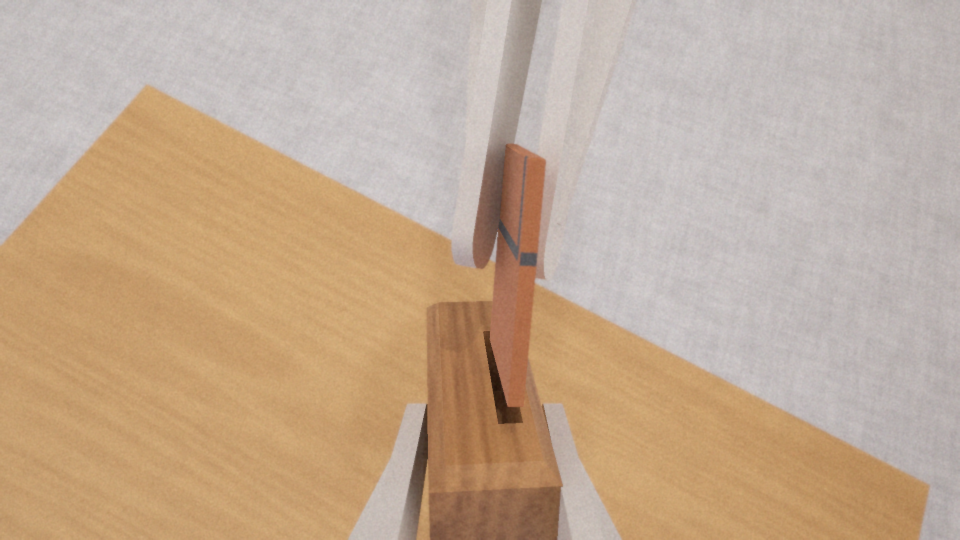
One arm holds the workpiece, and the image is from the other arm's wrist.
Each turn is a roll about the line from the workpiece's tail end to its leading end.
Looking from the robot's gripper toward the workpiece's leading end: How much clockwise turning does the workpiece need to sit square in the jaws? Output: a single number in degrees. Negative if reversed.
25
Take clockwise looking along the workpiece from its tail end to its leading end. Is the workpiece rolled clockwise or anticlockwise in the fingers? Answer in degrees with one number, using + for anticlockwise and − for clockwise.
25
